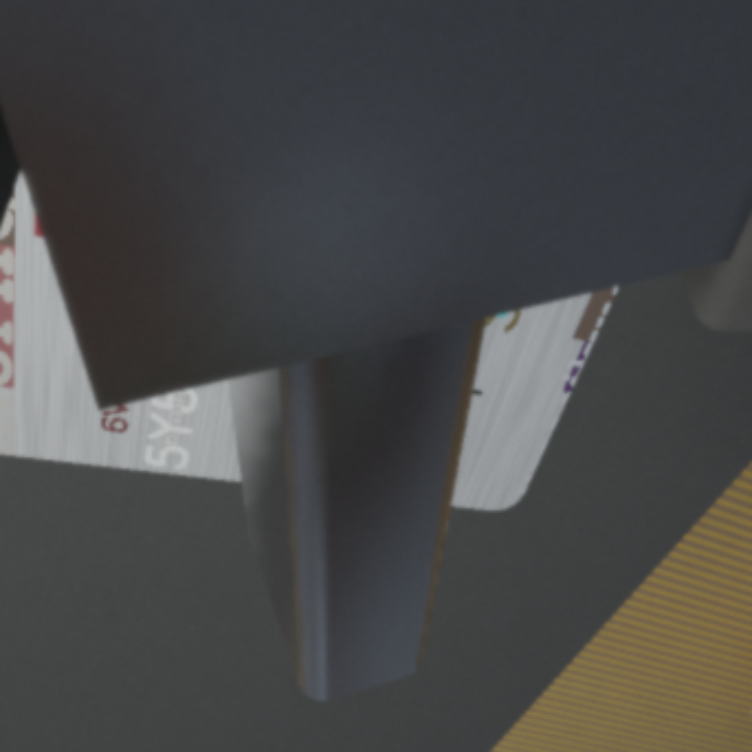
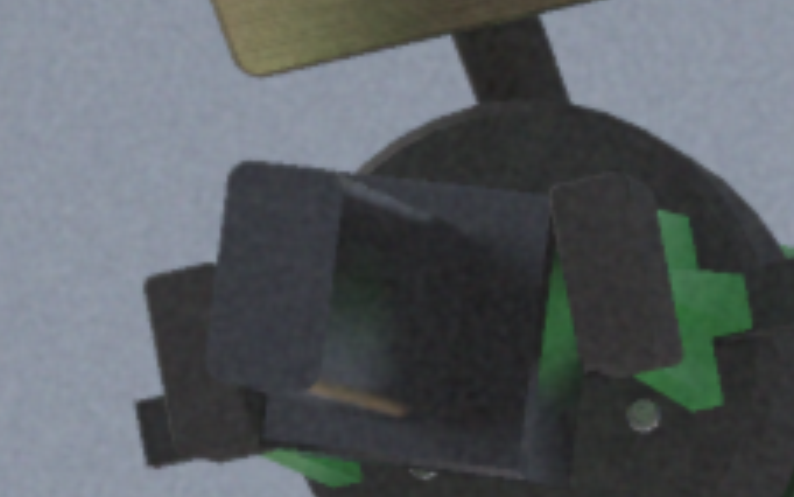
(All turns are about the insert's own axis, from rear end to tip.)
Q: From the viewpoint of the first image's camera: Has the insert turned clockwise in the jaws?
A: No
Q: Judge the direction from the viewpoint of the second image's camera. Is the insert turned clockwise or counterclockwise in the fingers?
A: Clockwise
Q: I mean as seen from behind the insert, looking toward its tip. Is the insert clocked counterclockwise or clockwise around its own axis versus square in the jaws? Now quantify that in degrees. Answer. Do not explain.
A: Counterclockwise, 19°
